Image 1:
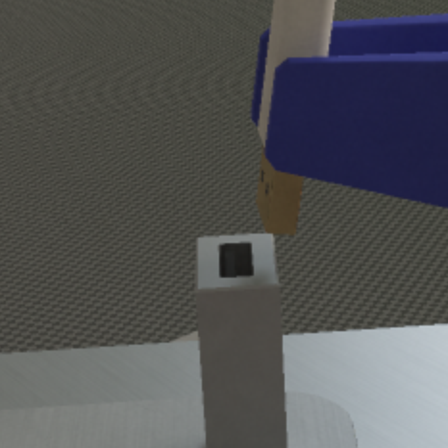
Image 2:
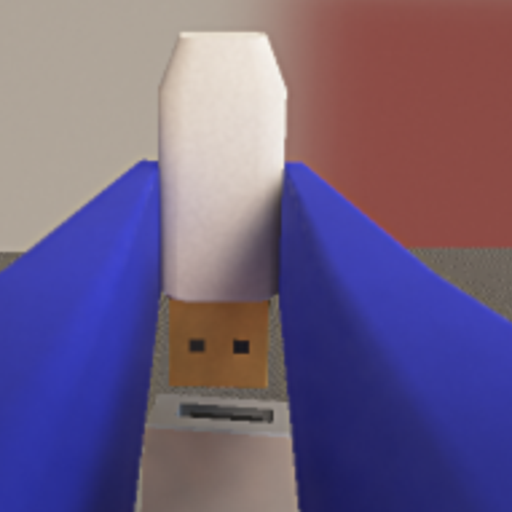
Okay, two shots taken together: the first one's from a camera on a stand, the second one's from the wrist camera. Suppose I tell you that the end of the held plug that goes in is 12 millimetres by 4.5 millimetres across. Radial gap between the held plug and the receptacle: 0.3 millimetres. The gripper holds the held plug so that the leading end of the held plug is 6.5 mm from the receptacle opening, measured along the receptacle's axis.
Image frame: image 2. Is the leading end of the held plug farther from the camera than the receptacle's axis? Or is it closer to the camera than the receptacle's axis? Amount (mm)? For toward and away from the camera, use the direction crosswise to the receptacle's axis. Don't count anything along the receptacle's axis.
6.2 mm closer
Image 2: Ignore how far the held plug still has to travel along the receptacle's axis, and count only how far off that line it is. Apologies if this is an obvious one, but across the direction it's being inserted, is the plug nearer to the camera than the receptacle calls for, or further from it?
nearer
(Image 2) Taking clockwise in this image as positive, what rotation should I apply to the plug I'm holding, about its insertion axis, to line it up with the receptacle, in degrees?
+5°
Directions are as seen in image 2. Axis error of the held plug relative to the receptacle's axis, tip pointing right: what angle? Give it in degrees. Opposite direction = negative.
1
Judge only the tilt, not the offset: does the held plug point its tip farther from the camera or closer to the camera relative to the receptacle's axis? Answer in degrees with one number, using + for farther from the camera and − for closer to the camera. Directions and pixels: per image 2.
9
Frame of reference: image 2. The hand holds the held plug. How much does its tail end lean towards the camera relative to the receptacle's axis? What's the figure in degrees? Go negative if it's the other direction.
9
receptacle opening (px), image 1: (235, 259)
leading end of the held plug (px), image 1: (275, 218)
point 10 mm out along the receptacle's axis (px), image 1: (232, 198)
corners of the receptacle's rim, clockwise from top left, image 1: (218, 243), (251, 241), (254, 275), (219, 278)
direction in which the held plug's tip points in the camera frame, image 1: [-0.12, 0.94, 0.32]
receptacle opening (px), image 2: (225, 412)
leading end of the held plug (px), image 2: (218, 379)
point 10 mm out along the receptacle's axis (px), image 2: (228, 338)
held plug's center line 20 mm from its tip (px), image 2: (220, 227)
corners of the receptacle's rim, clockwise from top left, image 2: (180, 402), (274, 409), (273, 423), (175, 416)
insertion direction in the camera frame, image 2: [-0.03, 0.98, 0.18]
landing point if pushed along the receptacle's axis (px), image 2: (216, 429)
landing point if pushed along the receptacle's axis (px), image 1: (277, 258)
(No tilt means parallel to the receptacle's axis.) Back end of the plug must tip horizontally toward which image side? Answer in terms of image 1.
Left
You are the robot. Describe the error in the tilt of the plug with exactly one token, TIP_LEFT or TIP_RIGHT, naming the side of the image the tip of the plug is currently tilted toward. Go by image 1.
TIP_LEFT
